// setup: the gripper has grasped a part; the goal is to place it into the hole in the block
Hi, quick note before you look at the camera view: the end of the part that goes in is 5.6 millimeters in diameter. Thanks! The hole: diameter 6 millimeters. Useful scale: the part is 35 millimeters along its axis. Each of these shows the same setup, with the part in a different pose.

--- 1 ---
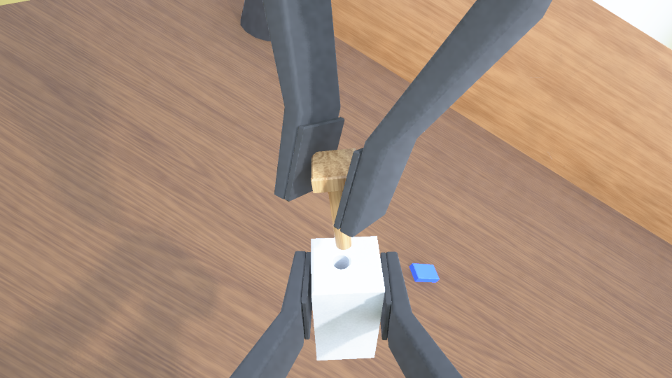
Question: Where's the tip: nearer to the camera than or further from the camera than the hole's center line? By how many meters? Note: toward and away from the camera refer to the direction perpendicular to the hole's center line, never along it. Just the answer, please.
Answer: further, 0.001 m
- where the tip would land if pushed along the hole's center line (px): (343, 258)
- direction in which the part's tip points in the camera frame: [0.09, 0.74, 0.66]

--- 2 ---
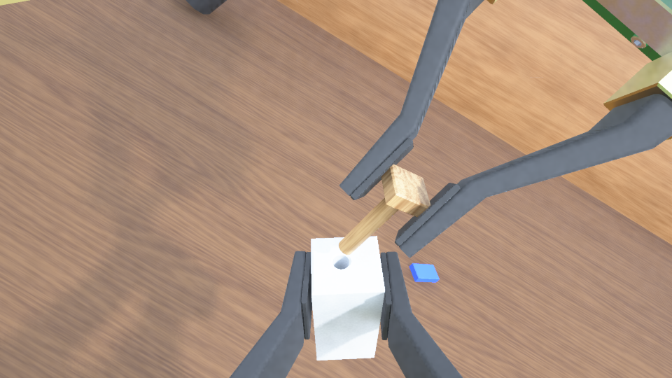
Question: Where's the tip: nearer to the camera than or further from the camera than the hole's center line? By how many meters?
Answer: 0.000 m
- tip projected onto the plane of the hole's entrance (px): (345, 260)
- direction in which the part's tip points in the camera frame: [-0.53, 0.61, 0.59]

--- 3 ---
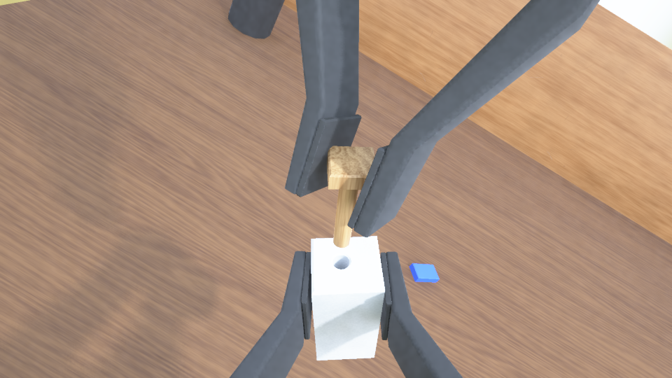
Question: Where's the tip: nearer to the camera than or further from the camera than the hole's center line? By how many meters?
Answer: 0.000 m
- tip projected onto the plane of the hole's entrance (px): (341, 261)
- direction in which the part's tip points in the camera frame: [-0.08, 0.72, 0.69]

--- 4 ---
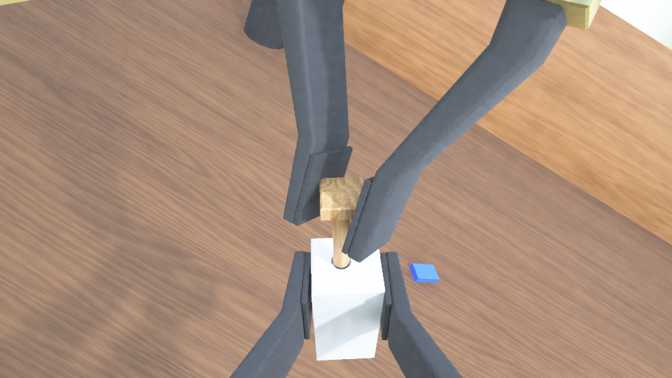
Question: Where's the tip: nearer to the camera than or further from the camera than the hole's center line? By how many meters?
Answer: 0.000 m
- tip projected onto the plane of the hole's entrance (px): (341, 261)
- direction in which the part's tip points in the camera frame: [0.00, 0.70, 0.71]

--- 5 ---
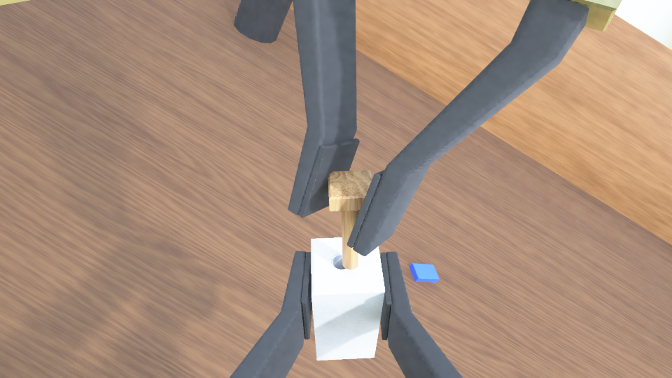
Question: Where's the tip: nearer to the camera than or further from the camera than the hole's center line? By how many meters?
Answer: nearer, 0.002 m
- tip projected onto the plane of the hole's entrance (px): (350, 266)
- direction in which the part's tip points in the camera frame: [0.02, 0.79, 0.62]

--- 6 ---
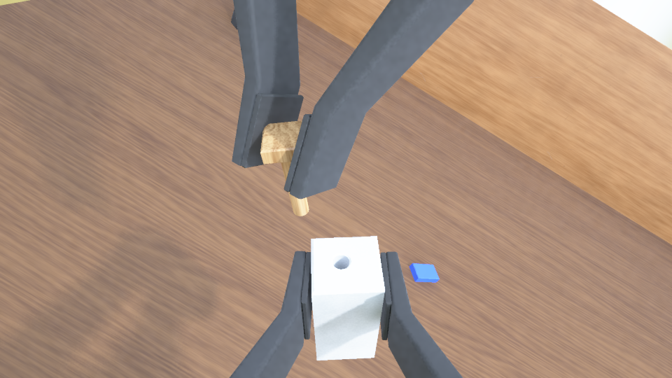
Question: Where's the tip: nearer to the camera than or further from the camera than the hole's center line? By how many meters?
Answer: further, 0.015 m
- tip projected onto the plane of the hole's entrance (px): (302, 229)
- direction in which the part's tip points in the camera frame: [0.08, 0.68, 0.73]

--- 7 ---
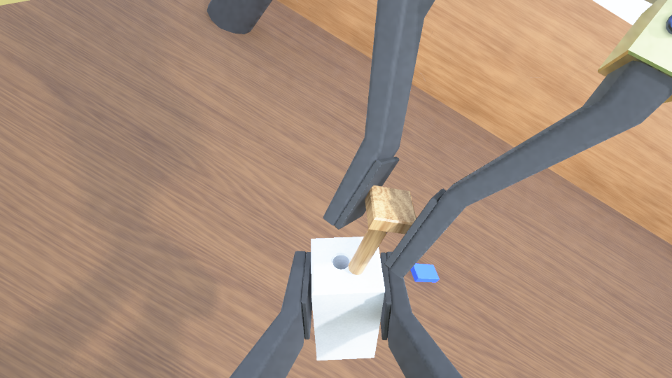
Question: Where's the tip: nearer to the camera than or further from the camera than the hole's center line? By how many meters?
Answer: nearer, 0.003 m
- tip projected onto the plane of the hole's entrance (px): (355, 269)
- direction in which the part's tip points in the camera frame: [-0.27, 0.66, 0.70]

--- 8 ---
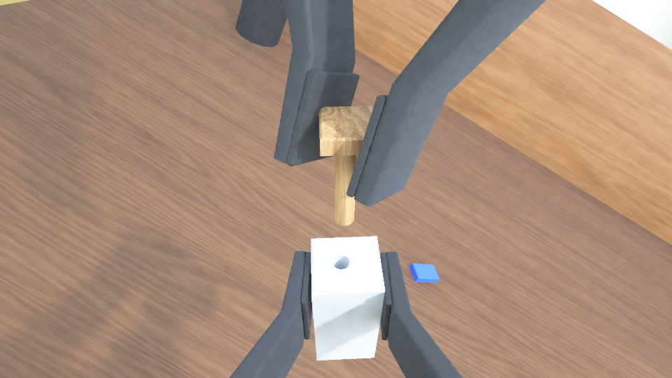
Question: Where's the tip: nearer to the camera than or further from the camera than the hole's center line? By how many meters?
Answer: nearer, 0.004 m
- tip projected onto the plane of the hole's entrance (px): (343, 271)
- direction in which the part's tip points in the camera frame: [0.00, 0.70, 0.71]
